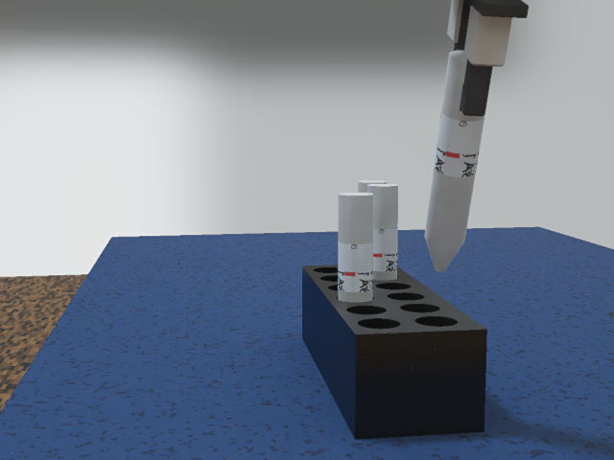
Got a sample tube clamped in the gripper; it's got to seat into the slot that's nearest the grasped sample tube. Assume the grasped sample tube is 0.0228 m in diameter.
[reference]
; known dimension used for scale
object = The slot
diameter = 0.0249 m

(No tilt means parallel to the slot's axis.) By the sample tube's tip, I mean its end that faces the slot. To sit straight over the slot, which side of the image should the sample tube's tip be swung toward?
Right

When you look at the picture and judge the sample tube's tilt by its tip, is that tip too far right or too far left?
The tip is too far left.

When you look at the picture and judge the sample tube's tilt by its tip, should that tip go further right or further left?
The tip should go further right.

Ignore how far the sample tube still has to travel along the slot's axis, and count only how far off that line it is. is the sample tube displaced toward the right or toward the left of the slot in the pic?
toward the right

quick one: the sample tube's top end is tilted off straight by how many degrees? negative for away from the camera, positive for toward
+17°

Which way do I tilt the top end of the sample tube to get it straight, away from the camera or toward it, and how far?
Away from the camera, 17 degrees

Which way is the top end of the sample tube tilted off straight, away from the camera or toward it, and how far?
Toward the camera, 17 degrees
